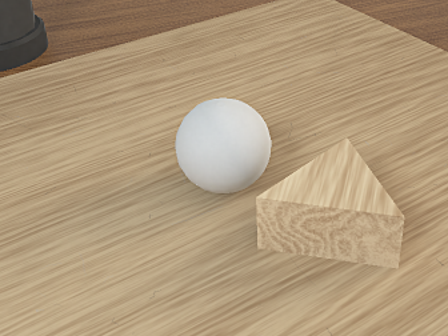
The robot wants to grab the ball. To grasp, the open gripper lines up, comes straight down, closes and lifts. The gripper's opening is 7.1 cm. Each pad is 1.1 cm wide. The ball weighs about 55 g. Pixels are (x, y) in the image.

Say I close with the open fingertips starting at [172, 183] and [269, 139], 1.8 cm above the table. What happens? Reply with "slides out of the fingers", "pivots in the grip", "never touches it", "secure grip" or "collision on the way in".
secure grip
